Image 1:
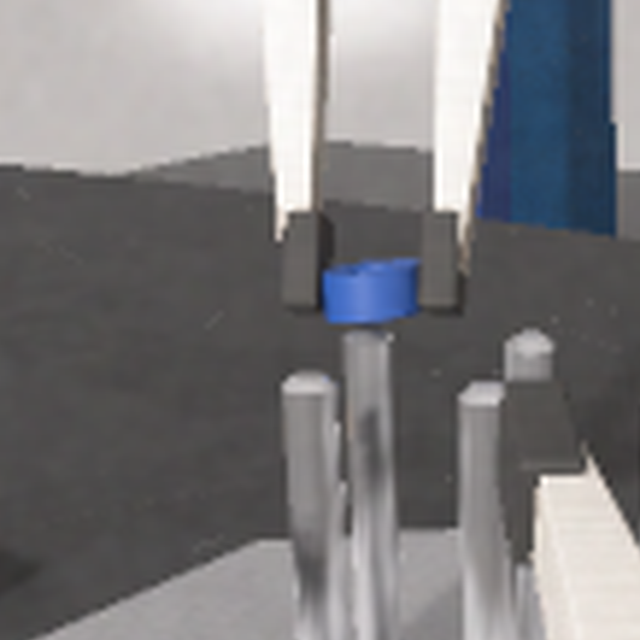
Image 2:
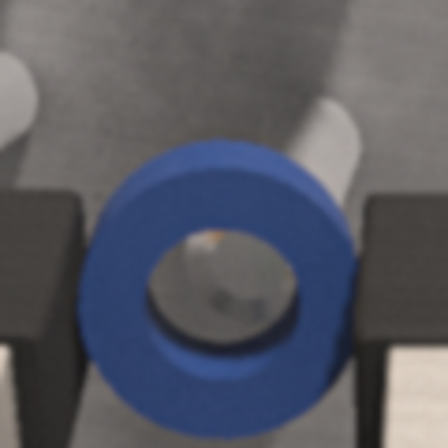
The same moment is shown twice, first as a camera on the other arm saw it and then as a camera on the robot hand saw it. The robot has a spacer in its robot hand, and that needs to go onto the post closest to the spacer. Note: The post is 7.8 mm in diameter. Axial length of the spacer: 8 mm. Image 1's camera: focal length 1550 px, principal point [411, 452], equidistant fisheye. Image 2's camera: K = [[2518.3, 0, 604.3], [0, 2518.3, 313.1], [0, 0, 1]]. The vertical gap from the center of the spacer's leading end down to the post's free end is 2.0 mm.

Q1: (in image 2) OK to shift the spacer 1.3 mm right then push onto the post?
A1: Not yet. Swing the spacer's back end 5 degrees left and 5 degrees up in the image, pivoting on its leading end. Then make that move, and slide it straight on.
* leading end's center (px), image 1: [376, 315]
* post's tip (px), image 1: [367, 327]
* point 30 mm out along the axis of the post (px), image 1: [360, 136]
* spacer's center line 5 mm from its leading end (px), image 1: [372, 283]
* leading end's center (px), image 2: [222, 270]
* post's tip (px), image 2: [249, 262]
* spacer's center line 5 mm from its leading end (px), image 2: [222, 293]
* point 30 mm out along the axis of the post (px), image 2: [193, 368]
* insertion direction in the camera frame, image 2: [-0.05, -0.18, 0.98]
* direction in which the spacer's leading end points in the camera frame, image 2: [-0.14, -0.27, 0.95]
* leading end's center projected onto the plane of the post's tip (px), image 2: [226, 265]
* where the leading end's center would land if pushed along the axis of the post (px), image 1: [376, 327]
